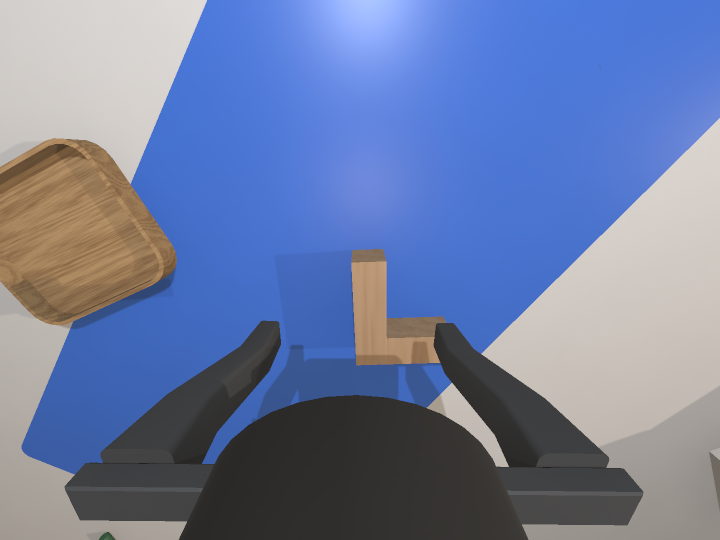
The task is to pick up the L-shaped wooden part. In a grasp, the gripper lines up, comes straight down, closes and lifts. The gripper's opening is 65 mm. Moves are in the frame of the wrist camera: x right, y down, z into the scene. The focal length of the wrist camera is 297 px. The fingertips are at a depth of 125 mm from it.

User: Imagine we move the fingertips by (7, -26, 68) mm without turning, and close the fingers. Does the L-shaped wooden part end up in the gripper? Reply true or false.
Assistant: true

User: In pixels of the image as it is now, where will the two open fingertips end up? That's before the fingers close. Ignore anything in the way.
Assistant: (318, 271) and (418, 273)
